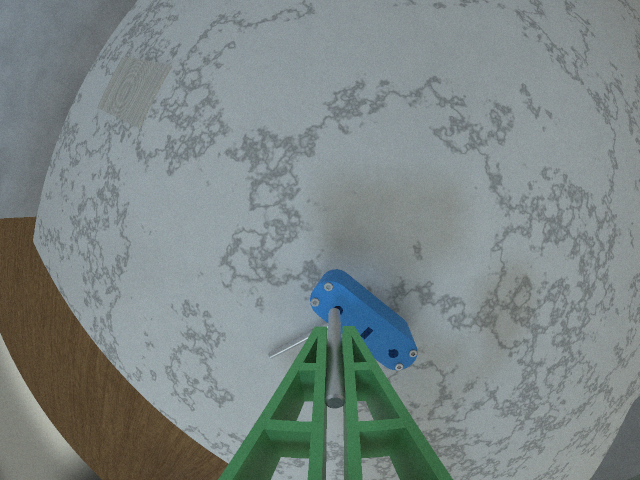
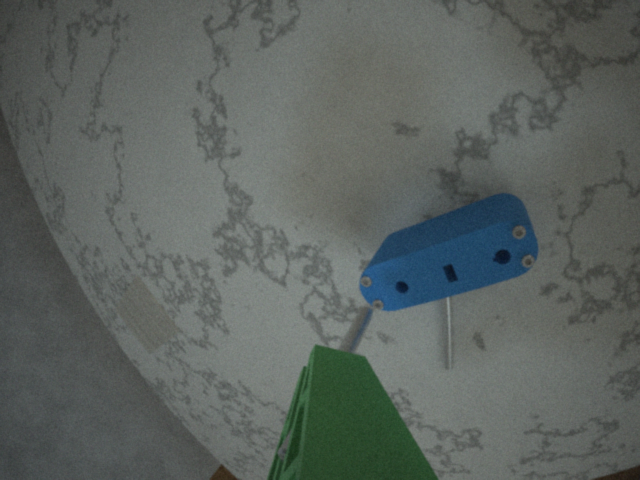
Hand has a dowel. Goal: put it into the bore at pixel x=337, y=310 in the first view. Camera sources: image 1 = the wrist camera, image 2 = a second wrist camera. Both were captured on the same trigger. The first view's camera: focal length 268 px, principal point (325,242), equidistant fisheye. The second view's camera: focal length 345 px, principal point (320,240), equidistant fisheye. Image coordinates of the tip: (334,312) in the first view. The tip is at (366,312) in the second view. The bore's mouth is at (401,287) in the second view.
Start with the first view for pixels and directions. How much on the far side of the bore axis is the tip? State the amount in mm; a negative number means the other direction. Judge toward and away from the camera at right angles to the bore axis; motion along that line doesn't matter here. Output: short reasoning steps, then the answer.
The first view: tip at (334,312), bore at (337,310)
The second view: tip at (366,312), bore at (401,287)
Let g be the gap along the axis, d the offset away from the first view's camera, and s the offset to the right in the first view
s ≈ -1.4 mm
In the first view it looks 1.3 mm out along the axis: 0.35 g + 0.94 d + 0.01 s = 1.3
In the second view it looks 12.7 mm out along the axis: 0.56 g + 0.3 d - 0.77 s = 12.7
Solving: g = 25.0 mm, d = -7.9 mm
Answer: -7.9
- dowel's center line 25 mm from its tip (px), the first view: (334,336)
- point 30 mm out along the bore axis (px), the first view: (331,332)
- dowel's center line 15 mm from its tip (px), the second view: (354,336)
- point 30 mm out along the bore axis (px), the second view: (380,333)
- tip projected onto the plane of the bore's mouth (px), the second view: (385,277)
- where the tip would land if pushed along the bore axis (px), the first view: (339,297)
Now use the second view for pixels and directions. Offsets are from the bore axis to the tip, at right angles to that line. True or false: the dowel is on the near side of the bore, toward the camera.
True
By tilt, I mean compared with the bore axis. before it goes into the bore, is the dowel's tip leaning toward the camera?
no
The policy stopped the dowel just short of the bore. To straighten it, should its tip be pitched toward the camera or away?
Its tip should be pitched toward the camera.
